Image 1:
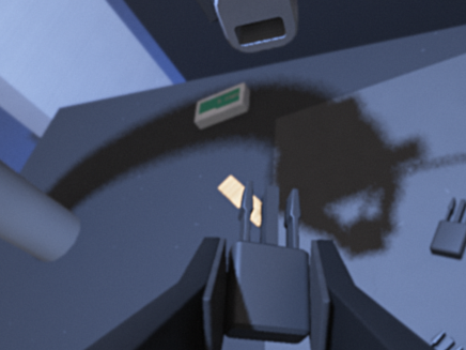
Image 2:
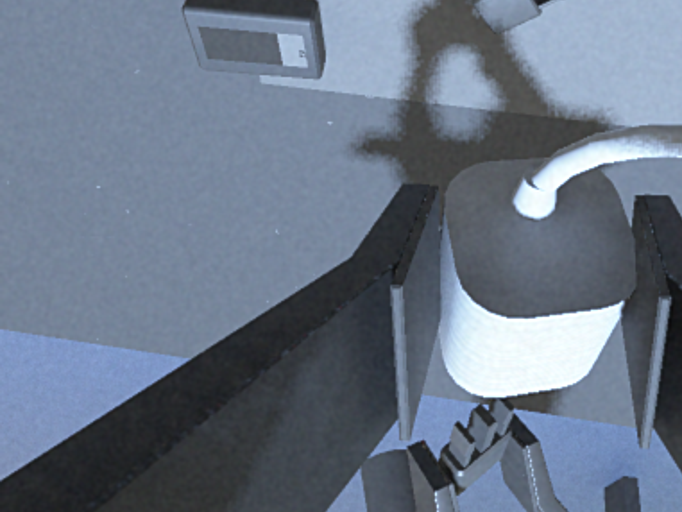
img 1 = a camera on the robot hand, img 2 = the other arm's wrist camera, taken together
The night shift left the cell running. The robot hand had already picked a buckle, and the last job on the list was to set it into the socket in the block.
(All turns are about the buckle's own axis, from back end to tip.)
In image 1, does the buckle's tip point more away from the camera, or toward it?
Away
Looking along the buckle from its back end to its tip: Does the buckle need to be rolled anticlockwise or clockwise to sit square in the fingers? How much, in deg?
15° anticlockwise
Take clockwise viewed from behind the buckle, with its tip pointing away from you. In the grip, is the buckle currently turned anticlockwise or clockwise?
Clockwise
